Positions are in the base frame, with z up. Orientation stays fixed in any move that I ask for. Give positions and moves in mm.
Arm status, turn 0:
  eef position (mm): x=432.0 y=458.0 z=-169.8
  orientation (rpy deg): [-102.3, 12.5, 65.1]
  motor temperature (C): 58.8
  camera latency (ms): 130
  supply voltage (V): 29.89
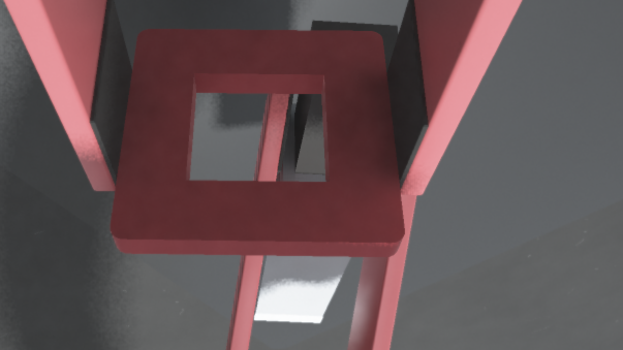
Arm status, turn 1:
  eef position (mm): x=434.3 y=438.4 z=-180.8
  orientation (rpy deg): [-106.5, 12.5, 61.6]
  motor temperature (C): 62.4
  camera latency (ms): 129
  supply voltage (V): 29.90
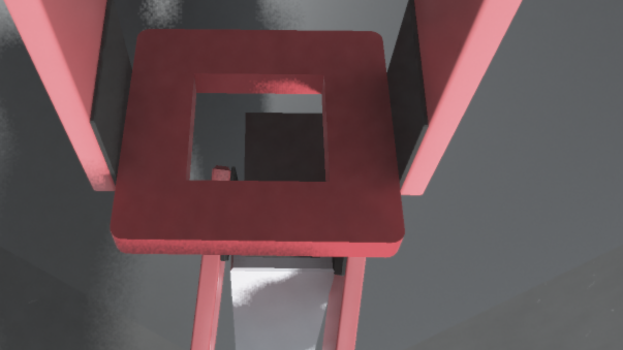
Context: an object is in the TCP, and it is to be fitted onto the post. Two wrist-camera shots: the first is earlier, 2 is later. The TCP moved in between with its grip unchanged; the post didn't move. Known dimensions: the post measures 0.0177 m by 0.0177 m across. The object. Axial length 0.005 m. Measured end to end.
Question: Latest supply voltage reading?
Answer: 29.90 V

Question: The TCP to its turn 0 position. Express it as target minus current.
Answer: x=-2.3 y=19.6 z=11.0

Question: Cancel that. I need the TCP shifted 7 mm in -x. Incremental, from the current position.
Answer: x=-7.0 y=0.0 z=0.0
